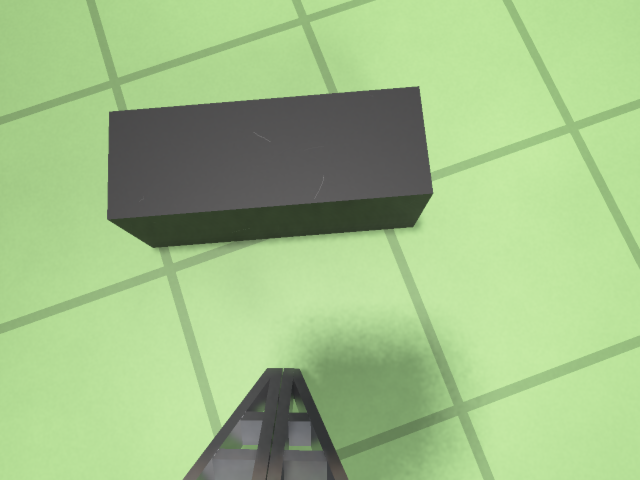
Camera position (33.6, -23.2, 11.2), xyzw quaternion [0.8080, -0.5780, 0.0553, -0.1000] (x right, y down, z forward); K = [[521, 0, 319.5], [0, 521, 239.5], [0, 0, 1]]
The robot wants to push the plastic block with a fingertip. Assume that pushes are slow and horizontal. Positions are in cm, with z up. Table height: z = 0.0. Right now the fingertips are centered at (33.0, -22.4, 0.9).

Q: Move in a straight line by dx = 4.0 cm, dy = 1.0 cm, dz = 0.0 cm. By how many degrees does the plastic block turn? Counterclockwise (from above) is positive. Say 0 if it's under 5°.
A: 17

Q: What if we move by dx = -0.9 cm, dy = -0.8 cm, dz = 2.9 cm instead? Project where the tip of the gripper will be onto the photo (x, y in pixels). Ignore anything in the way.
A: (299, 470)
